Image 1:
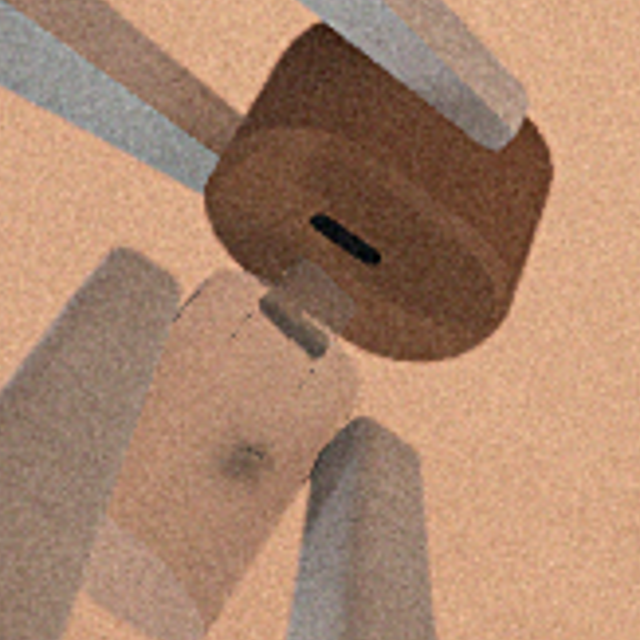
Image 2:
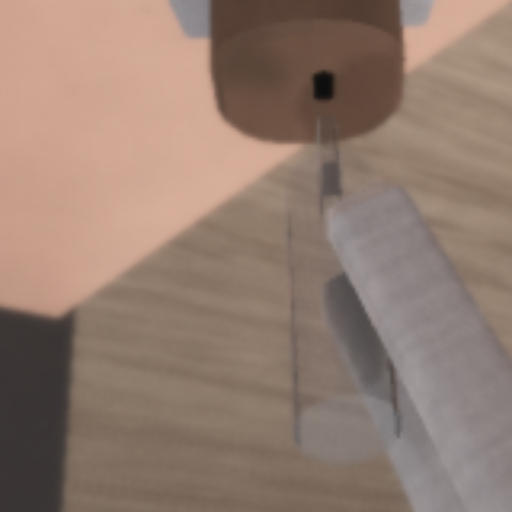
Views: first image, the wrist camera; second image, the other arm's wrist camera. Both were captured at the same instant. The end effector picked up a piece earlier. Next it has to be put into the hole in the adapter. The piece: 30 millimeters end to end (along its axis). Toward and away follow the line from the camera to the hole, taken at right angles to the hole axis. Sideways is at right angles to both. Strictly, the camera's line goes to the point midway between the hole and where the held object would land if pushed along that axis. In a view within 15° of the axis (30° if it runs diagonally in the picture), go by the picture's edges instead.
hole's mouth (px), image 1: (346, 240)
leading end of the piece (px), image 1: (325, 284)
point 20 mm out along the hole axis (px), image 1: (255, 433)
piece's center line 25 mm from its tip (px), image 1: (151, 514)
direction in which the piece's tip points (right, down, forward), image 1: [0.38, -0.55, 0.74]
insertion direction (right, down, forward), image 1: [0.26, -0.65, 0.71]
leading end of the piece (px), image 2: (326, 131)
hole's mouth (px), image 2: (323, 86)
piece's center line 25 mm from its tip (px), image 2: (343, 375)
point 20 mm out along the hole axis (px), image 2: (335, 280)
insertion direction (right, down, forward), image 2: [-0.04, -0.84, 0.54]
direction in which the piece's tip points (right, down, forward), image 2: [-0.04, -0.74, 0.67]
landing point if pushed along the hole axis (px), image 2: (323, 86)
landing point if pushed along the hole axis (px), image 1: (345, 240)

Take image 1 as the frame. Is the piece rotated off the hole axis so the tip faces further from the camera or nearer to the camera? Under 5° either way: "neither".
neither

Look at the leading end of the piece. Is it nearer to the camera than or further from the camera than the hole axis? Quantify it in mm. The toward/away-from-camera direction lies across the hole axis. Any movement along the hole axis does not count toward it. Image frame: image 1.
0 mm

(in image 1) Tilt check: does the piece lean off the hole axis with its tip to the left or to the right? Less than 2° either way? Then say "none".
right

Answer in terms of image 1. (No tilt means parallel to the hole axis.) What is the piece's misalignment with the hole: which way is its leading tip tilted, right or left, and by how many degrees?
Right, 9 degrees

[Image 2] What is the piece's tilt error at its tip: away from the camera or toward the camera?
The tip is off by 9° away from the camera.
